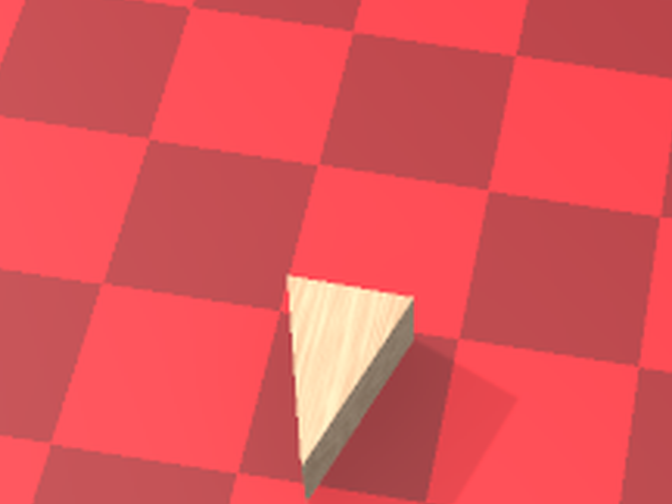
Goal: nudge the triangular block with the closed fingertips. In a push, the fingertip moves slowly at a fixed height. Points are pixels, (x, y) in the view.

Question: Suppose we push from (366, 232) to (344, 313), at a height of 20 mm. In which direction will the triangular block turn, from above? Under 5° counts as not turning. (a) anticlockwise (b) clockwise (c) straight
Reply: c

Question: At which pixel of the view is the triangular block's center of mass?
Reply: (336, 364)

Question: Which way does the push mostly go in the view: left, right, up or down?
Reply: down
